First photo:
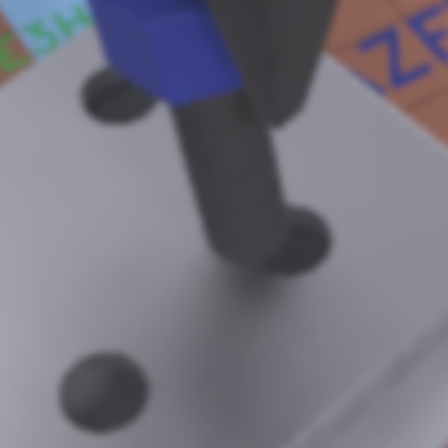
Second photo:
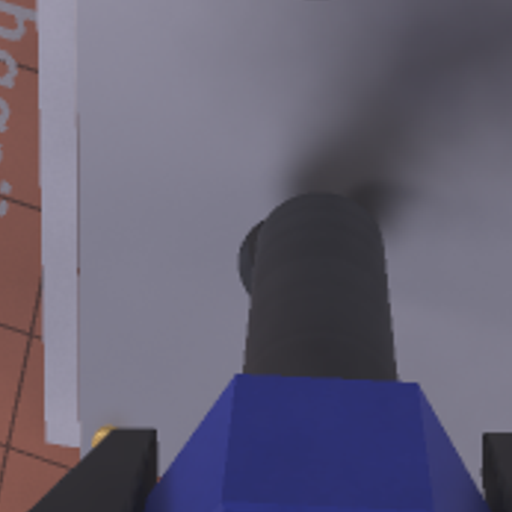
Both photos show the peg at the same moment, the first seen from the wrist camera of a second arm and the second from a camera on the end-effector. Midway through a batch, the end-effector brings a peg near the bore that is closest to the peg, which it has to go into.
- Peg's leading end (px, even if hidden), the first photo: (249, 235)
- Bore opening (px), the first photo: (289, 240)
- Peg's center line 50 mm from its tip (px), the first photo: (204, 52)
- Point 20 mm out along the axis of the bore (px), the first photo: (288, 184)
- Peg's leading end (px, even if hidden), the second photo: (319, 243)
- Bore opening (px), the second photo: (298, 269)
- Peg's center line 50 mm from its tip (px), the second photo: (319, 486)
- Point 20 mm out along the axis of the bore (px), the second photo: (270, 344)
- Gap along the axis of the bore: 6 mm
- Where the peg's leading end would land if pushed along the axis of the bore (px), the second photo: (326, 224)
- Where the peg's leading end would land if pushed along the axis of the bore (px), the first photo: (250, 251)

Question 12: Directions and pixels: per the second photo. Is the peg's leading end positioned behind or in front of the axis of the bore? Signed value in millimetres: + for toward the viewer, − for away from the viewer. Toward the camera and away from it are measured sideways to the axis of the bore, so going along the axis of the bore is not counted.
8

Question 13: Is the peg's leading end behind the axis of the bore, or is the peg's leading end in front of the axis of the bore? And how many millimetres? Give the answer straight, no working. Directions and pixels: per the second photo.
In front, 8 mm

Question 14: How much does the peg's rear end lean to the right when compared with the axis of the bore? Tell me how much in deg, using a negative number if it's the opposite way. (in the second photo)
9

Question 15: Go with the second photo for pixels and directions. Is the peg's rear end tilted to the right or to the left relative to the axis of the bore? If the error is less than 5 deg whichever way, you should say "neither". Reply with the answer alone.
Right

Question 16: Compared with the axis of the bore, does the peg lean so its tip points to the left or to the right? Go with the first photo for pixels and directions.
Right
